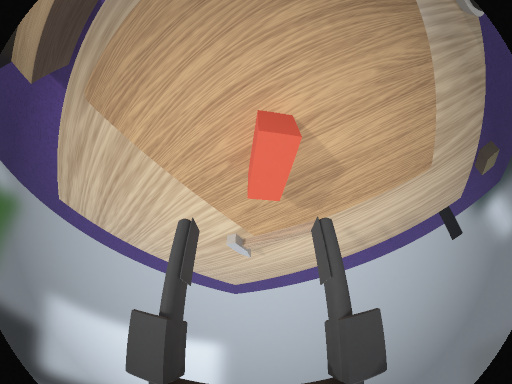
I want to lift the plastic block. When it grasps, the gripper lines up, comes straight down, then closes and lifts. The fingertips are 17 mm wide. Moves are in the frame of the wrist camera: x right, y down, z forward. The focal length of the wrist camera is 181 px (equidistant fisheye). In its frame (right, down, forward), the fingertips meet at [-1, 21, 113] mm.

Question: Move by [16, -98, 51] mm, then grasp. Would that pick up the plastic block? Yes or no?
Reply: No

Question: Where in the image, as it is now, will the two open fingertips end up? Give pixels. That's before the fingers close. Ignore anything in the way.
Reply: [231, 114] and [309, 115]

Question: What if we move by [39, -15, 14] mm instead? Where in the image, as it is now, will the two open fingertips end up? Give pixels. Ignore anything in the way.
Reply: [255, 201] and [354, 199]

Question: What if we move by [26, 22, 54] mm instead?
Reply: [242, 237] and [320, 235]

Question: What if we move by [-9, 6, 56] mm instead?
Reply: [206, 220] and [286, 220]

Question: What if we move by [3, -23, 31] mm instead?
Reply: [211, 189] and [305, 189]

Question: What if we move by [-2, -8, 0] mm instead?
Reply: [194, 212] and [311, 211]

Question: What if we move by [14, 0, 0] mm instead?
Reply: [216, 225] and [332, 222]

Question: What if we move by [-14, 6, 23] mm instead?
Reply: [189, 226] and [287, 226]

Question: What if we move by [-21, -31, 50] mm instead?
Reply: [192, 181] and [274, 180]
